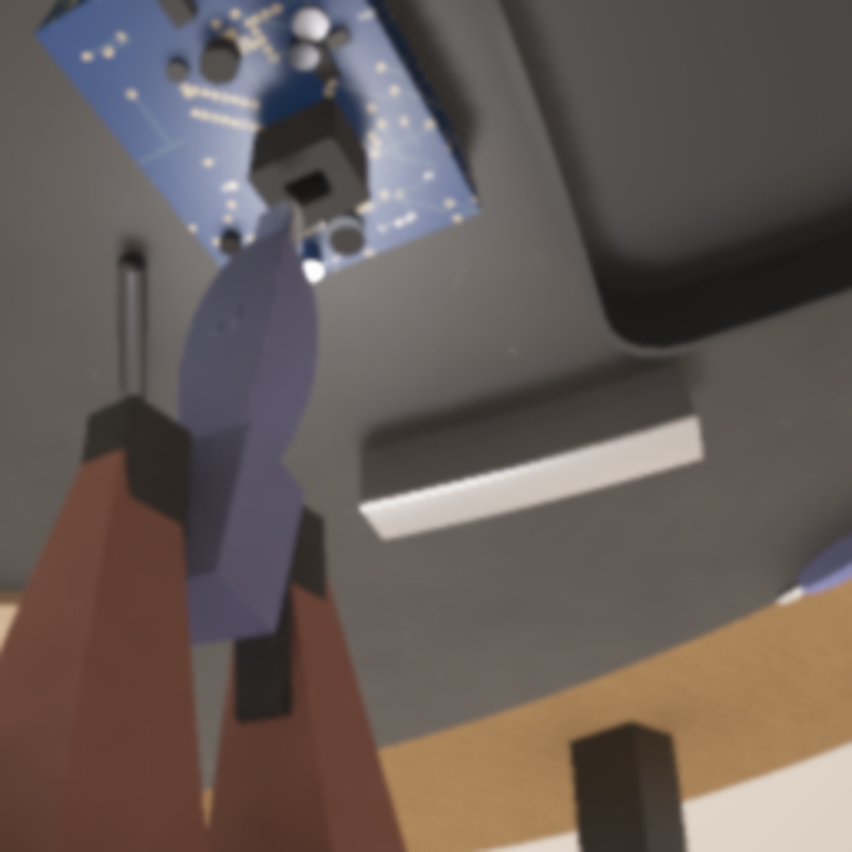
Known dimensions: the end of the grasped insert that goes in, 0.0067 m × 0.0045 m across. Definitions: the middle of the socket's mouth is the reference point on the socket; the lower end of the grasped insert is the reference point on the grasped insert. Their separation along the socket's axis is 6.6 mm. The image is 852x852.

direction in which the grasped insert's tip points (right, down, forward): [0.13, -0.59, 0.80]

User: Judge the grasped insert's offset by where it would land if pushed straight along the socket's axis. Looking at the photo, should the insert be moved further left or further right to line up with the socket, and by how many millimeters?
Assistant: Further right, 4 mm

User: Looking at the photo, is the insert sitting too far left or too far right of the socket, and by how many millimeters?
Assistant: Too far left, 4 mm

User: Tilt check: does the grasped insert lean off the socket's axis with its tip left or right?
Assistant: right

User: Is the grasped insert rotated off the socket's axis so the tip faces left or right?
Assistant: right
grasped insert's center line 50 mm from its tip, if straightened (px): [263, 459]

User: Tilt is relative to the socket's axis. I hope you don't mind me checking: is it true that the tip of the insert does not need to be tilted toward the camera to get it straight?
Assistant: No

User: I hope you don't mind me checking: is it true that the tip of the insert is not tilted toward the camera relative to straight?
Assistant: Yes
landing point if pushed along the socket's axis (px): [287, 184]
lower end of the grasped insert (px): [285, 208]
